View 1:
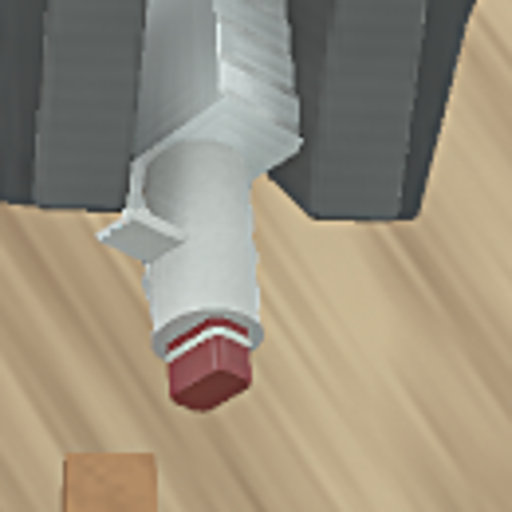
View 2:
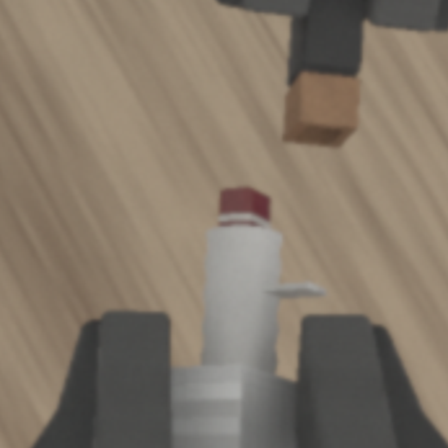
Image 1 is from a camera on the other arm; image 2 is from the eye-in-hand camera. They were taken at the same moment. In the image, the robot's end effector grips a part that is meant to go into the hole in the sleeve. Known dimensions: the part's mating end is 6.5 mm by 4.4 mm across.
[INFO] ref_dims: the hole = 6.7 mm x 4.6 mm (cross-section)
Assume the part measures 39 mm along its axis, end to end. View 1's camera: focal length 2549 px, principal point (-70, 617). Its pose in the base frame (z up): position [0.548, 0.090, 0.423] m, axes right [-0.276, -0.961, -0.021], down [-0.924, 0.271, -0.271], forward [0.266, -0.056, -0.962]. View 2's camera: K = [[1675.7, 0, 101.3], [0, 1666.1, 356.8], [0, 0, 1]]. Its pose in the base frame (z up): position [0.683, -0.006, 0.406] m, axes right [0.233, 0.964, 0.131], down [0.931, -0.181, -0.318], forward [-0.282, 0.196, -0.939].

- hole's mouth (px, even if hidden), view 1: (107, 482)
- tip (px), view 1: (210, 391)
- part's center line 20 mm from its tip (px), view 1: (196, 188)
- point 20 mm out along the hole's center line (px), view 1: (104, 272)
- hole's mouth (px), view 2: (319, 135)
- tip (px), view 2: (245, 193)
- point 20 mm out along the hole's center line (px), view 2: (308, 298)
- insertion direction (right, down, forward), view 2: [0.08, -0.99, 0.15]
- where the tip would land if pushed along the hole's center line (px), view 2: (250, 126)
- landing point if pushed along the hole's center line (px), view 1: (213, 480)

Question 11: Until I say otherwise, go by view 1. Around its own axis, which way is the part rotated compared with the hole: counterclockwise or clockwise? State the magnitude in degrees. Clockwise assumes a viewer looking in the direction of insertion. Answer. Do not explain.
38.7 degrees counterclockwise

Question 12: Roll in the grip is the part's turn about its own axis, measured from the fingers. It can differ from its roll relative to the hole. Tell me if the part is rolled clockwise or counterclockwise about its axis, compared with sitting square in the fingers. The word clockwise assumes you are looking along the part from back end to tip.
counterclockwise

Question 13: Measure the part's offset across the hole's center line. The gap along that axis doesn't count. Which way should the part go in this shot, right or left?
It should go left.

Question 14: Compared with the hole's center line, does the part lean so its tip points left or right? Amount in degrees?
1.7 degrees right

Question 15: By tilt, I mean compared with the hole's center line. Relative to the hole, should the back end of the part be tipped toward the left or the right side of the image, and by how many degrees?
Toward the right side, 1.7 degrees
